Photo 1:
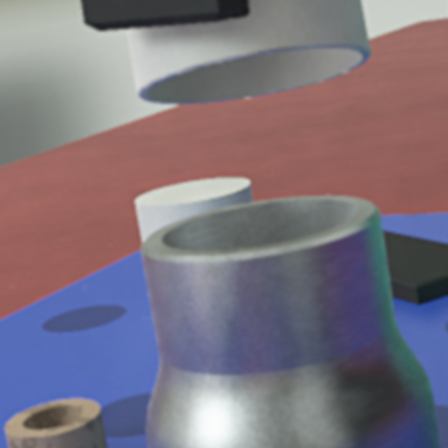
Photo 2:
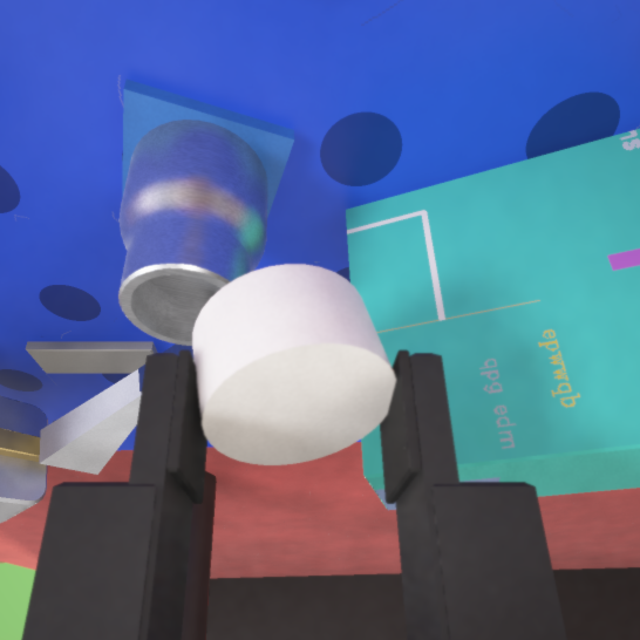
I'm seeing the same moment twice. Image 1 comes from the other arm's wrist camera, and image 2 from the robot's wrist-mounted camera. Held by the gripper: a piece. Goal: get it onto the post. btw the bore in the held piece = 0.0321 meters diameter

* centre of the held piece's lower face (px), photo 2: [280, 335]
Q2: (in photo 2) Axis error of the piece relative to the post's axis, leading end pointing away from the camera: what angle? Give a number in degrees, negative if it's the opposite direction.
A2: +11
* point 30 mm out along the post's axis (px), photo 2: [171, 426]
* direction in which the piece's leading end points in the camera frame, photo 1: [0.17, 0.98, -0.10]
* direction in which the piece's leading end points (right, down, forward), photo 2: [-0.21, -0.79, 0.58]
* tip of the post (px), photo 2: [185, 311]
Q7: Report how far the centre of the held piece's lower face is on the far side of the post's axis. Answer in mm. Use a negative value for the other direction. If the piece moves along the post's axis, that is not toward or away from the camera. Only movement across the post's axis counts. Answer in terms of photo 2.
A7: -16
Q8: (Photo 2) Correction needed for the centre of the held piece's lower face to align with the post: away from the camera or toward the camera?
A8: away
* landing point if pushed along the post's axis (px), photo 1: [271, 184]
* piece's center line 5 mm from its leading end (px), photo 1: [248, 44]
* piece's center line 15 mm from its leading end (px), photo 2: [296, 394]
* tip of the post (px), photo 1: [259, 223]
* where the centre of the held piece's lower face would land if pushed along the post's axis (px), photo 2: [281, 273]
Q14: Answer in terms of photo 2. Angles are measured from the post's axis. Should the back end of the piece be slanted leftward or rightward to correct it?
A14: It should be slanted leftward.
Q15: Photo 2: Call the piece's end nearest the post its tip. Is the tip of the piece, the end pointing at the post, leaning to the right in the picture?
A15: No
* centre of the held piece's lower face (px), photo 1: [254, 77]
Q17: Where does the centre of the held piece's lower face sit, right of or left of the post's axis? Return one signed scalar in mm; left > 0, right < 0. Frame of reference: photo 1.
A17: -2
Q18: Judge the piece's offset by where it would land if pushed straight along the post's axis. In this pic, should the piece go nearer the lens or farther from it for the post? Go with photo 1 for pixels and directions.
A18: Nearer
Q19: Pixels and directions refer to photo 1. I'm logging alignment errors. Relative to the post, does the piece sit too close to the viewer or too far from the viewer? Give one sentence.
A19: It sits too far from the viewer.
